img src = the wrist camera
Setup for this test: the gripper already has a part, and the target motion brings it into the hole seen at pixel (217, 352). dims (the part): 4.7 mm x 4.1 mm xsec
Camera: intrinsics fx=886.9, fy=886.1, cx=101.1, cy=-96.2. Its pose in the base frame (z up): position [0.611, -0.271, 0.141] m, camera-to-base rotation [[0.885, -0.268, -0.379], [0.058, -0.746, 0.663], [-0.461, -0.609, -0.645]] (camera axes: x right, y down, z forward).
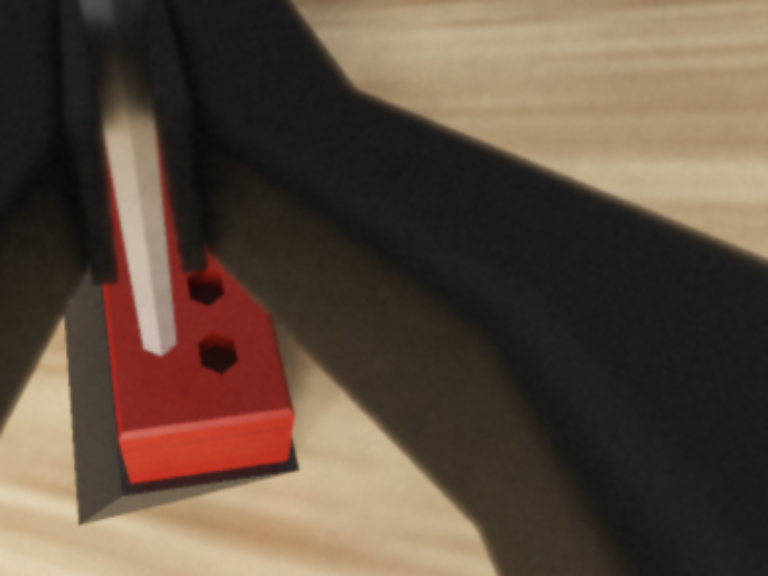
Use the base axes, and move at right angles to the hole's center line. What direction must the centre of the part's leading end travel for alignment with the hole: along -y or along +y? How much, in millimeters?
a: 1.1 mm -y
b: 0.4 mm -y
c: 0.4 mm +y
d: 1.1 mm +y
d

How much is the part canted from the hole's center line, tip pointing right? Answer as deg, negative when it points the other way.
0

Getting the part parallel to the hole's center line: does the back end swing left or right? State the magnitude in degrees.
0 degrees

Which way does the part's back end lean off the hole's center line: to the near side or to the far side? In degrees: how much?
Near side, 2 degrees

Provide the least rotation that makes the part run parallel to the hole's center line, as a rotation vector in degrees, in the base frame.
[-2, 0, 1]
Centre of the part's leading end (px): (158, 336)
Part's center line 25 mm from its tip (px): (147, 256)
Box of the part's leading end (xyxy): [141, 318, 176, 355]
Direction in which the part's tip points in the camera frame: [0.09, 0.69, 0.72]
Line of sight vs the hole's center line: 19 degrees
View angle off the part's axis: 18 degrees
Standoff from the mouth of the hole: 7.9 mm
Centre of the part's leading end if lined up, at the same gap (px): (217, 329)
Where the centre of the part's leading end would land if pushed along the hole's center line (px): (162, 359)
